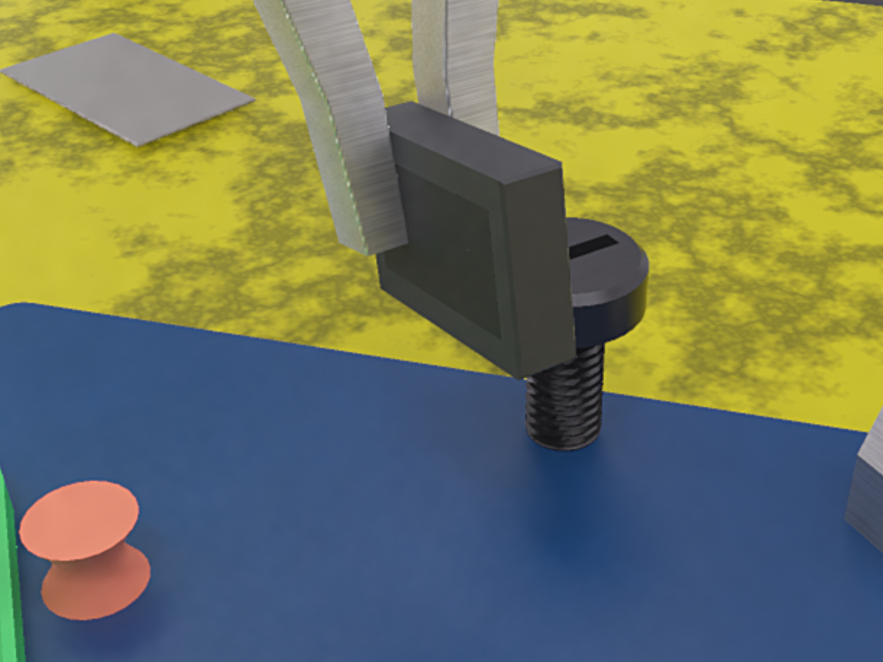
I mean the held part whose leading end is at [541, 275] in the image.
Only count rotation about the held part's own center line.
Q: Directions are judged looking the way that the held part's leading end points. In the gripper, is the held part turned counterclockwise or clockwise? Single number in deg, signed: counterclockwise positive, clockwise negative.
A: 1
